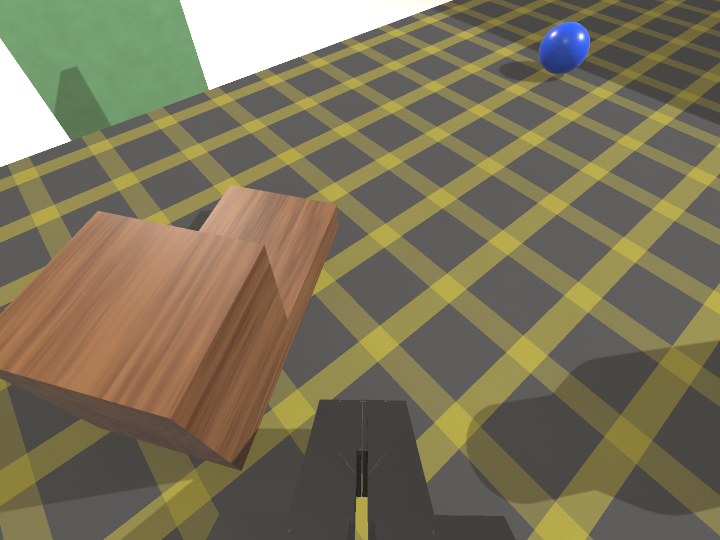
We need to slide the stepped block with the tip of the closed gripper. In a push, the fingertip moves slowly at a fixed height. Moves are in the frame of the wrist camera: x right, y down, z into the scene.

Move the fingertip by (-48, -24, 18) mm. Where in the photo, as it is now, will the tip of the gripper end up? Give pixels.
(227, 332)

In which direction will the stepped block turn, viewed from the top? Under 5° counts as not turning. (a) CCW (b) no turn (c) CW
b

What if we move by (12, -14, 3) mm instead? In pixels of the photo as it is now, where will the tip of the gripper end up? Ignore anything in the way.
(398, 371)
